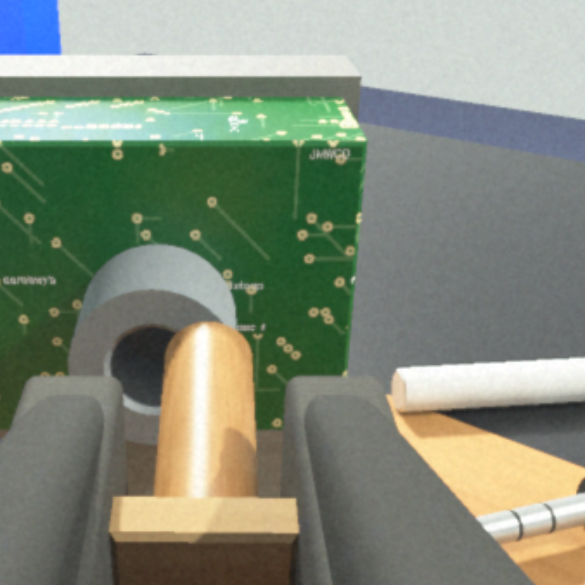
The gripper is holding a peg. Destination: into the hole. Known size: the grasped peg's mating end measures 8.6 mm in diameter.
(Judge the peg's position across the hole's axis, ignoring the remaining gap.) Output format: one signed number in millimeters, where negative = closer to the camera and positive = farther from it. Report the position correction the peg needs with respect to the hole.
3.2

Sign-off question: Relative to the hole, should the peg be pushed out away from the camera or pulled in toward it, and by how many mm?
Out away from the camera, 3.2 mm

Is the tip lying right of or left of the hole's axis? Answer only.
Right

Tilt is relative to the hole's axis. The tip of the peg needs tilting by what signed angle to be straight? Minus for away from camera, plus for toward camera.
-6.6°

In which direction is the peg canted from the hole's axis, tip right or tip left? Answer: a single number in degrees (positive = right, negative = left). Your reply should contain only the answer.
0.4

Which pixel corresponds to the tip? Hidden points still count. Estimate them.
(208, 356)

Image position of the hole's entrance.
(153, 370)

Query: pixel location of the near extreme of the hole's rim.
(155, 329)

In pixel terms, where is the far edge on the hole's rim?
(152, 409)

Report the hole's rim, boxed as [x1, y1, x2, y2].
[109, 329, 197, 409]

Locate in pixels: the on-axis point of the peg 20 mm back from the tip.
(206, 481)

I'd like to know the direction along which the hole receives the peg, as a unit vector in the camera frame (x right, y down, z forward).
[0.00, -0.54, 0.84]

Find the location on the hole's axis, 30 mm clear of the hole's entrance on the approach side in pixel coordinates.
(137, 539)

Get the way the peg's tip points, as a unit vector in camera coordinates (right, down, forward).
[0.01, -0.64, 0.77]

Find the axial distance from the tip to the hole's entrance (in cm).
0.26

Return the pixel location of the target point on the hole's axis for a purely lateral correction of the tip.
(152, 381)

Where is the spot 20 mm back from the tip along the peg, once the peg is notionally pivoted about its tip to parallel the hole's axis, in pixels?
(209, 459)

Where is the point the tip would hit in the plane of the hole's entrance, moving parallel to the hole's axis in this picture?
(208, 345)

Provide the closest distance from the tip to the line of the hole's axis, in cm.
0.64
